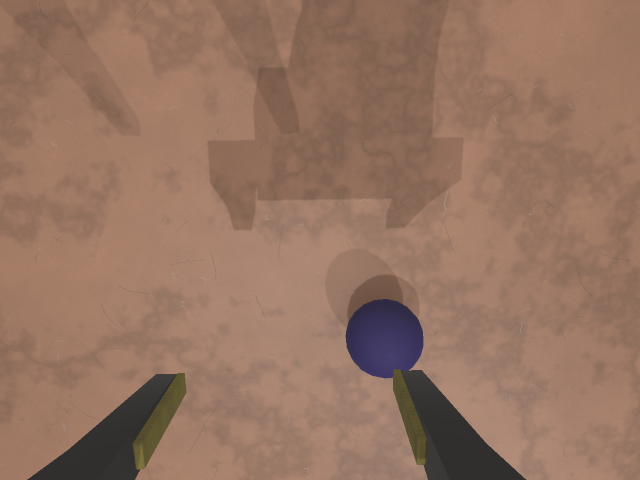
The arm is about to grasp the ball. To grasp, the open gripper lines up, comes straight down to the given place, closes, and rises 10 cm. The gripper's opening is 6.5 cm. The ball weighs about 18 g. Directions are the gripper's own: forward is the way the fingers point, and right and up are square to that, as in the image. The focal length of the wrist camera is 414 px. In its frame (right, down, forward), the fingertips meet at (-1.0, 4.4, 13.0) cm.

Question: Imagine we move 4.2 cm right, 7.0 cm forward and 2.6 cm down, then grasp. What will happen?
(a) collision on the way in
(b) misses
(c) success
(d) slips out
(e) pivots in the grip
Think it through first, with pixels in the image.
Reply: Open fingertips: (319, 352) and (450, 350)
Their height above the table: 2.3 cm
Way in: clear.
The fingers overlap it by 1.5 cm from their tips.
Width at the pads: 3.6 cm
Once gripped, the pads press on it about 15° from head-on.
Weight: about 18 g
Center of mass: (384, 337), 0.6 cm horizontally from the middle of where it's gripped
The pads can hold that.
Answer: c

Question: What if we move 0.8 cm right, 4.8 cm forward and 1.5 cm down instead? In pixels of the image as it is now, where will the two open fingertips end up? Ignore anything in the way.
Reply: (242, 354) and (391, 351)

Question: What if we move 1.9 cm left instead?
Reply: (127, 383) and (334, 380)
